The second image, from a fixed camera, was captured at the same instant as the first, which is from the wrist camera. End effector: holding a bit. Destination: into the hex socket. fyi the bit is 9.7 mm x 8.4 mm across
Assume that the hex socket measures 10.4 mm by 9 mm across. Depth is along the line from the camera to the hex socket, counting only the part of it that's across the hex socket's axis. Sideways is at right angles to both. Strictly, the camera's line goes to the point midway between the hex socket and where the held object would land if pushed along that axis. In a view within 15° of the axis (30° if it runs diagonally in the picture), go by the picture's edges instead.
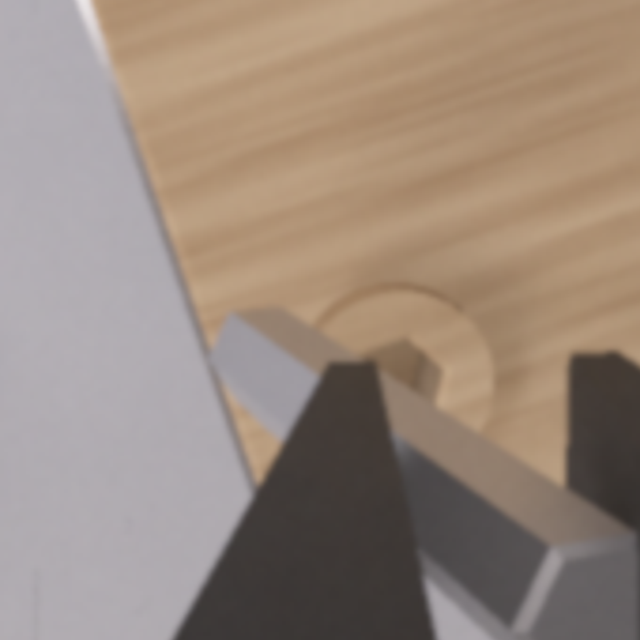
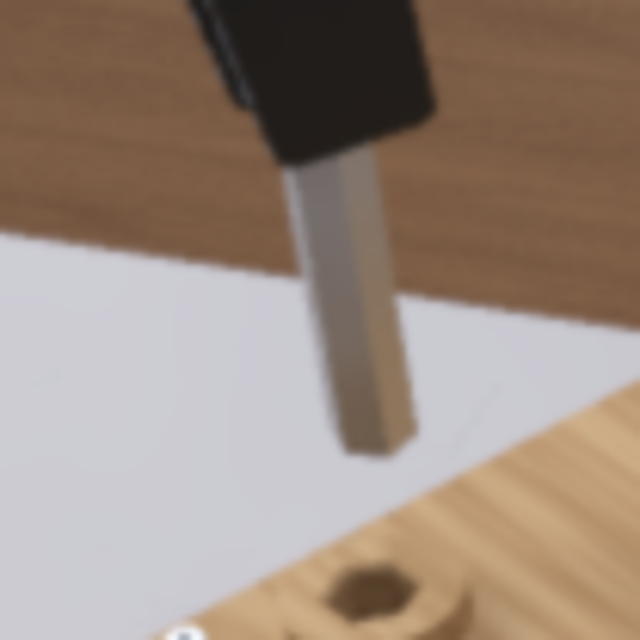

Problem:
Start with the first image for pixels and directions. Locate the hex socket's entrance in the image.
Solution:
(397,388)
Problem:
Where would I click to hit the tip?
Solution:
(256,351)
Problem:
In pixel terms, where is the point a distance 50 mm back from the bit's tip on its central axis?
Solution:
(462,512)
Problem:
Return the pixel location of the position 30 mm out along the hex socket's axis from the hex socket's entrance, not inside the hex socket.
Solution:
(465,494)
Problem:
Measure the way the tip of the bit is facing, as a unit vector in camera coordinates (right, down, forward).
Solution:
[-0.31, -0.15, 0.94]
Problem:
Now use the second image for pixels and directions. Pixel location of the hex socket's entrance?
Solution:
(371,591)
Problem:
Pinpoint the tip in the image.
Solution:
(375,433)
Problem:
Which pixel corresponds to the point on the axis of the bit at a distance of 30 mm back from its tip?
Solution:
(338,222)
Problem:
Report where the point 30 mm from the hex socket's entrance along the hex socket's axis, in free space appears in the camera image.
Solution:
(303,360)
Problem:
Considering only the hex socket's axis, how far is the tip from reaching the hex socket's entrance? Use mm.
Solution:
8.4 mm
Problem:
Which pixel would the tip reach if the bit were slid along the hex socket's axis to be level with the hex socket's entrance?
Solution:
(393,496)
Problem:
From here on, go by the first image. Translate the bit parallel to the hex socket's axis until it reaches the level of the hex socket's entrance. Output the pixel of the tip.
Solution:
(247,328)
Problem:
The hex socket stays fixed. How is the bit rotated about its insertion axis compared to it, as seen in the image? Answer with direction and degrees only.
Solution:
clockwise 15 degrees
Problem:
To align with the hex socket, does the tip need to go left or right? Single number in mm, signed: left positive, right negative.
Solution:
-10.7
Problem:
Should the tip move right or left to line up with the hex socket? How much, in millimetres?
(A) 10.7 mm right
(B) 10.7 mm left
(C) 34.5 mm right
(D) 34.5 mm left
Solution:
A
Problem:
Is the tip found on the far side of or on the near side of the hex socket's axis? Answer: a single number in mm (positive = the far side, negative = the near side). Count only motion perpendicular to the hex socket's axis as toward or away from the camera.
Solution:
-12.9
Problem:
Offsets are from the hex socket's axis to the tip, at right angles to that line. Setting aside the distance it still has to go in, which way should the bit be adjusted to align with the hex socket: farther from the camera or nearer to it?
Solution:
Farther
